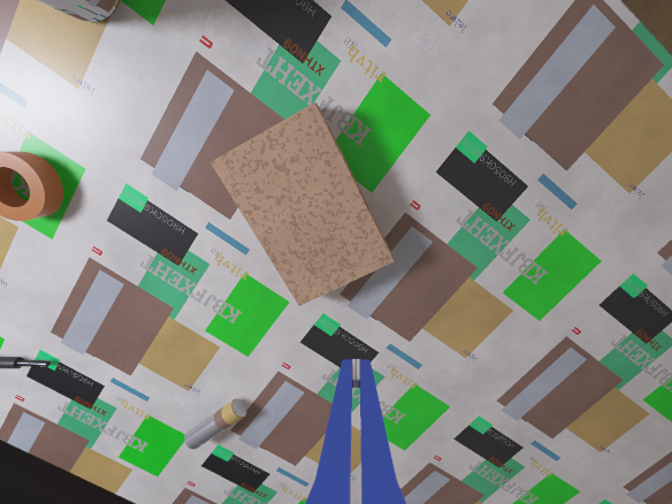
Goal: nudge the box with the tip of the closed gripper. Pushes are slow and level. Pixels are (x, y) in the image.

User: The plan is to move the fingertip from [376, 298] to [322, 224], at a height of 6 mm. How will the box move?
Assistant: It slides along with almost no turn.

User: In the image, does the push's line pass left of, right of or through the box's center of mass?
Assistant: Through it

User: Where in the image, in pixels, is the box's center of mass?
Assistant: [308, 210]

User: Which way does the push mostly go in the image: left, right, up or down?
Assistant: up
